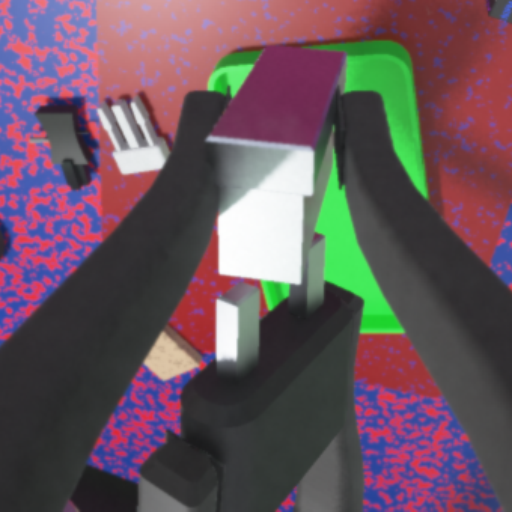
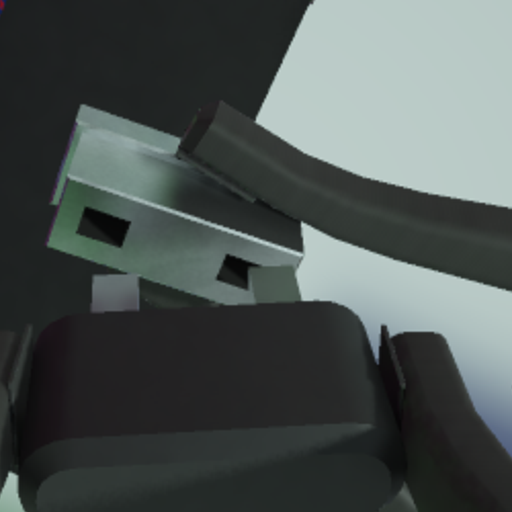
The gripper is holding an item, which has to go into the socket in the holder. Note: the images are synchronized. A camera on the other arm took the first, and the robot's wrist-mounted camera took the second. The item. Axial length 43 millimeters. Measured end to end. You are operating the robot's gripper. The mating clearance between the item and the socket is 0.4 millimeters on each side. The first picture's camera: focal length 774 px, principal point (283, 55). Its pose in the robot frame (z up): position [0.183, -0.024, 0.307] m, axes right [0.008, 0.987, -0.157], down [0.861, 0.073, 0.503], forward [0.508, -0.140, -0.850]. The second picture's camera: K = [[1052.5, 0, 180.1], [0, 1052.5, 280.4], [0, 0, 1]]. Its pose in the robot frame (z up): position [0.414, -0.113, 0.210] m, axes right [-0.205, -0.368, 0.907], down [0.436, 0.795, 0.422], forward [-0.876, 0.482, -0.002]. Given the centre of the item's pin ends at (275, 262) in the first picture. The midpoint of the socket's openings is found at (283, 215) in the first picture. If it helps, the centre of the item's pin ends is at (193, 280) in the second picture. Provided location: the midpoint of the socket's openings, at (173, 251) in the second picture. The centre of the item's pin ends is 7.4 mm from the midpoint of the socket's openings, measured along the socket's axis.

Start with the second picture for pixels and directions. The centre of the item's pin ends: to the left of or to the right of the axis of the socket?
right

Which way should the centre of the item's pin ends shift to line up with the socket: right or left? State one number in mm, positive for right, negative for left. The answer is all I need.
-3.2

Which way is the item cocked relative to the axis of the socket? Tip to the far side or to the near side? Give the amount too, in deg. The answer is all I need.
near side, 2.1°

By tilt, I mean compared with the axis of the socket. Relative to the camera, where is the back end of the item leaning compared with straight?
Away from the camera

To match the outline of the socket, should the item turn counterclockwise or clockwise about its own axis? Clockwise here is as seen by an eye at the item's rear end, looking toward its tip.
clockwise

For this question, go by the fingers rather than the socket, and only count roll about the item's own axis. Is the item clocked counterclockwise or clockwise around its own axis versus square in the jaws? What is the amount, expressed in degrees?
counterclockwise, 1.5°

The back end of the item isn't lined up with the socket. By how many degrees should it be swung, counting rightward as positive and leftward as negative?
-5.2°

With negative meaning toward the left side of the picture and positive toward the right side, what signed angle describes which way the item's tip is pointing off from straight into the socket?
-5.2°
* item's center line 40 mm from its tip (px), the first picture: (270, 454)
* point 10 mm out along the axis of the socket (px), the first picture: (282, 264)
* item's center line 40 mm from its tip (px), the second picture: (212, 475)
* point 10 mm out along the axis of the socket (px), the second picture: (170, 285)
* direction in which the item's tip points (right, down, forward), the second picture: [-0.04, -0.54, 0.84]
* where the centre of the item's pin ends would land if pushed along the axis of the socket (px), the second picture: (195, 255)
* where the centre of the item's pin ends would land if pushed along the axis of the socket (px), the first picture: (276, 225)

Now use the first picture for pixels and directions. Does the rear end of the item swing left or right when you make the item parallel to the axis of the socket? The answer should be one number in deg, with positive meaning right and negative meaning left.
0.4
